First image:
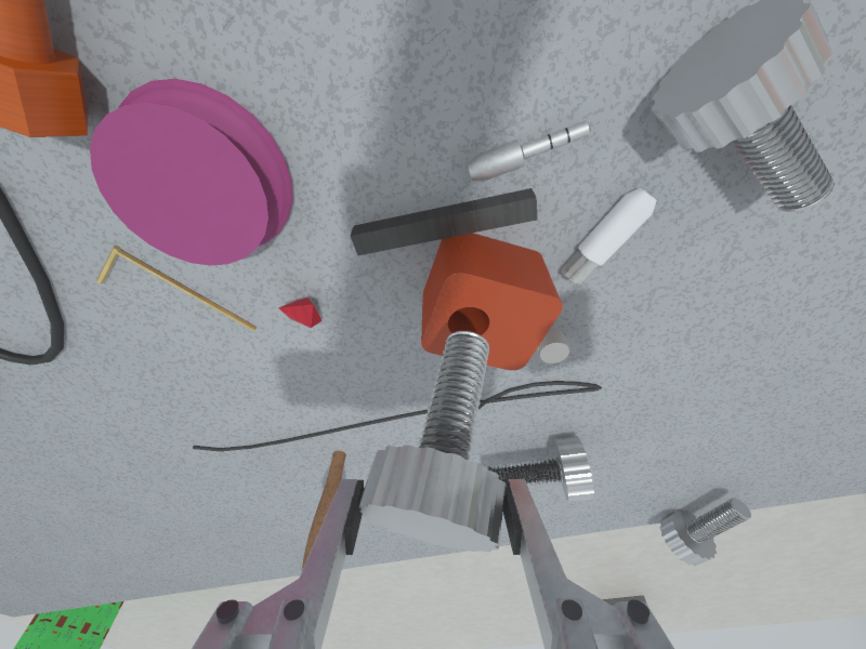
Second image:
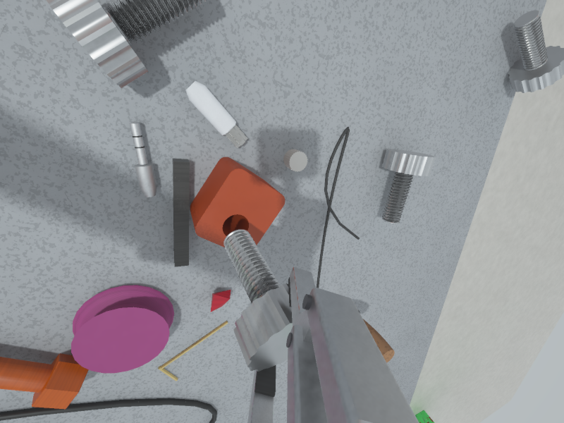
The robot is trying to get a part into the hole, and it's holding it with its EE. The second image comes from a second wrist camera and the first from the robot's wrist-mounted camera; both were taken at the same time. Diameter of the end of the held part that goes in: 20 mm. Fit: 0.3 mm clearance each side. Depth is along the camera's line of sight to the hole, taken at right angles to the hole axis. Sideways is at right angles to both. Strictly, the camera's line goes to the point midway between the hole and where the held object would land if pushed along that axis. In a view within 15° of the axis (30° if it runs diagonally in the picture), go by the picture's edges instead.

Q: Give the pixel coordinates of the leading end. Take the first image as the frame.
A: [468, 343]

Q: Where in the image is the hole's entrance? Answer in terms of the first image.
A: [468, 323]

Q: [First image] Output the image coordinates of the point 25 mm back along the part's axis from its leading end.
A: [457, 391]

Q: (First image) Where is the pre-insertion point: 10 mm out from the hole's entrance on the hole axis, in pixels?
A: [470, 337]

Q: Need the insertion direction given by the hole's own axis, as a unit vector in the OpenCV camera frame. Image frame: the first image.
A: [0.00, -0.64, 0.77]

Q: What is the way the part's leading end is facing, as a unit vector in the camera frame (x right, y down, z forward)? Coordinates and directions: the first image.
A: [0.23, -0.77, 0.60]

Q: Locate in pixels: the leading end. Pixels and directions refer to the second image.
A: [236, 239]

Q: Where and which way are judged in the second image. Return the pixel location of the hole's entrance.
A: [236, 226]

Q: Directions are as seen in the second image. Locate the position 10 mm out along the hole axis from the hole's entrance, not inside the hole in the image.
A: [239, 232]

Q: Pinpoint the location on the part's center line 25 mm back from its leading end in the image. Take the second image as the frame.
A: [250, 265]

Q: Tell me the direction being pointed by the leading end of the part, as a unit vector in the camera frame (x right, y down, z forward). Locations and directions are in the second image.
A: [-0.47, -0.60, 0.64]

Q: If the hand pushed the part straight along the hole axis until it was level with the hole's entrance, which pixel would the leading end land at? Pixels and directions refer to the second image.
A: [230, 228]

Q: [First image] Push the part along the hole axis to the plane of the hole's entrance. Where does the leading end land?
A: [465, 317]

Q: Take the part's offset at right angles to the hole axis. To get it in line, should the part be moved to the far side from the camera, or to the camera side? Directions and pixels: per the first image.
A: To the far side from the camera, 3.8 mm.

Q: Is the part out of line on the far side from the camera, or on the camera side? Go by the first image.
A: On the camera side, 3.8 mm.

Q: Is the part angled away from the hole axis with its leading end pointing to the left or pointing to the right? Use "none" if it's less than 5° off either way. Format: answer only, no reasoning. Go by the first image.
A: Right

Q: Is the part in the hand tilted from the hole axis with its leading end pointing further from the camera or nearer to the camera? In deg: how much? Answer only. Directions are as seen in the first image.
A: 10° nearer

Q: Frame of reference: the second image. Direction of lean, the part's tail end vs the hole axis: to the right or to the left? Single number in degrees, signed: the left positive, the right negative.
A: 0
